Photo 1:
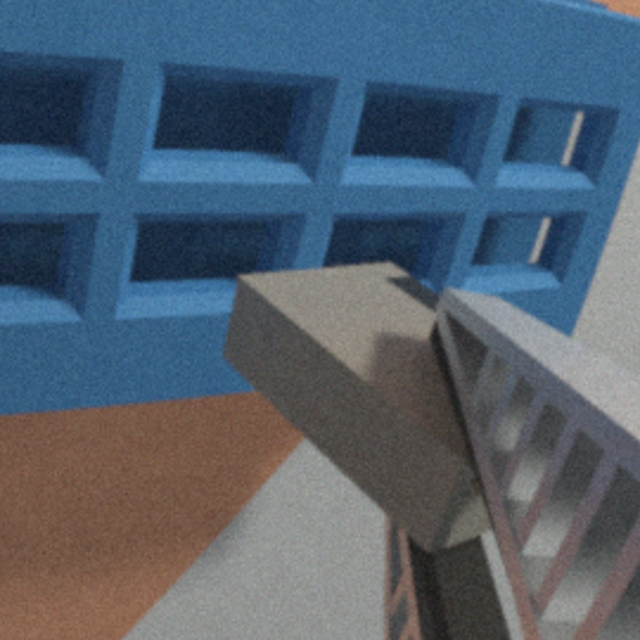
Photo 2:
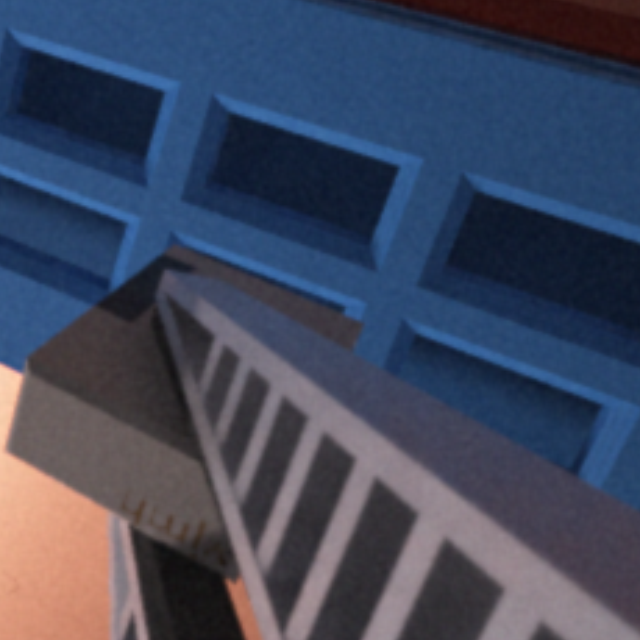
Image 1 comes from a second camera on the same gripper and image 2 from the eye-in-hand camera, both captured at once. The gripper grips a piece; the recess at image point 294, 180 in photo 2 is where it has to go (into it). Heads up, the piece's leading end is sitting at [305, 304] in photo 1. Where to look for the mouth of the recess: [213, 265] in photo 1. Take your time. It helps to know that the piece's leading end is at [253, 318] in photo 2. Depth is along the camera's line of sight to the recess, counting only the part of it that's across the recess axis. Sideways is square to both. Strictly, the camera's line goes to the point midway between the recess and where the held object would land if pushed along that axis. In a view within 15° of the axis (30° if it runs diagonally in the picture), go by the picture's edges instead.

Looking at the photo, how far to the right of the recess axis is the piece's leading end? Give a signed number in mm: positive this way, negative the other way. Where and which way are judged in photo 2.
1
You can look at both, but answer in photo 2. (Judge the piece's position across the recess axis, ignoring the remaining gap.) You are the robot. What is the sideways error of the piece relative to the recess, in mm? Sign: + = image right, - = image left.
+1 mm
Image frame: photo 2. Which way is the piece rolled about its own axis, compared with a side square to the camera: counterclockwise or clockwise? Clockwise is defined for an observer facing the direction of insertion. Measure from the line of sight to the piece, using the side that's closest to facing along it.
counterclockwise
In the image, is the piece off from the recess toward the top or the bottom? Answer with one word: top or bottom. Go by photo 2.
bottom
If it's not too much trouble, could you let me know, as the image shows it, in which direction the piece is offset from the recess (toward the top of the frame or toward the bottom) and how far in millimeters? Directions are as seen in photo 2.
Toward the bottom of the frame, 8 mm
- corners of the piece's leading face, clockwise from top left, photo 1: [239, 278], [378, 266], [362, 326], [226, 345]
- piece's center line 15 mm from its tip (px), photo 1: [402, 380]
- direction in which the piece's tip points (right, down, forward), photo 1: [-0.53, -0.36, 0.77]
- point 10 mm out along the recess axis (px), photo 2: [277, 201]
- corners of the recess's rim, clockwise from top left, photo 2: [223, 113], [399, 169], [367, 251], [199, 191]
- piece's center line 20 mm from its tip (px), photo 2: [180, 403]
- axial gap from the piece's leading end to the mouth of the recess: 24 mm
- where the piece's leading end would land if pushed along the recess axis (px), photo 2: [296, 249]
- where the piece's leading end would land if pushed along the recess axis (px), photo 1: [205, 207]
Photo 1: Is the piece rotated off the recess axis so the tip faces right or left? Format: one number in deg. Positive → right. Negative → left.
-4
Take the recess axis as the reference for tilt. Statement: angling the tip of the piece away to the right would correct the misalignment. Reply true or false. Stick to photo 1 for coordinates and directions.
true
